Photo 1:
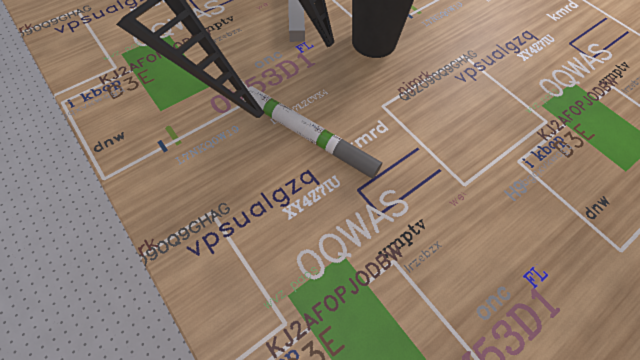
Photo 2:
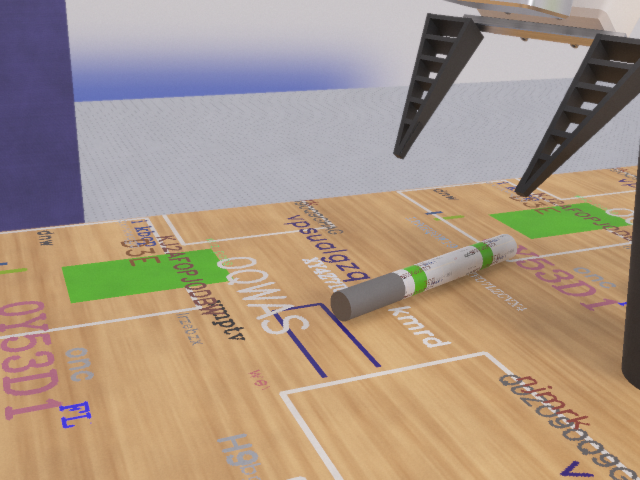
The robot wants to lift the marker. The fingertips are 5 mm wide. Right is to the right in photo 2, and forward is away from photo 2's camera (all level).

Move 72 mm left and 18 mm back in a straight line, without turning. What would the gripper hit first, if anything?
Nothing
